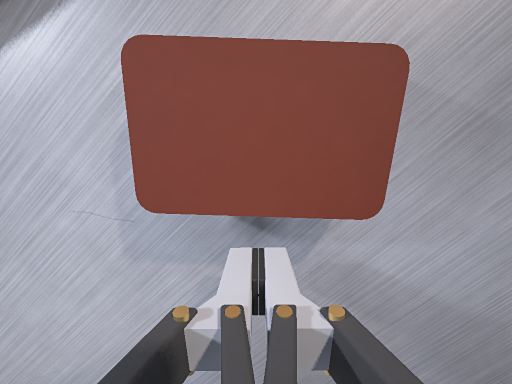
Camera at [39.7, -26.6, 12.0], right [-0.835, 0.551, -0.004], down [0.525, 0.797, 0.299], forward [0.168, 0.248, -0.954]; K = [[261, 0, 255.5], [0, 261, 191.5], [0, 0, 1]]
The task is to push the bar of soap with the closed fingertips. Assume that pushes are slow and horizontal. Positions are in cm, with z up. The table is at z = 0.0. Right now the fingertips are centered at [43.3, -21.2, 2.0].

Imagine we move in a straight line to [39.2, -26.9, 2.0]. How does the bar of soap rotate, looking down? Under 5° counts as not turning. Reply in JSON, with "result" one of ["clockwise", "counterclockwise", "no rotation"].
{"result": "no rotation"}
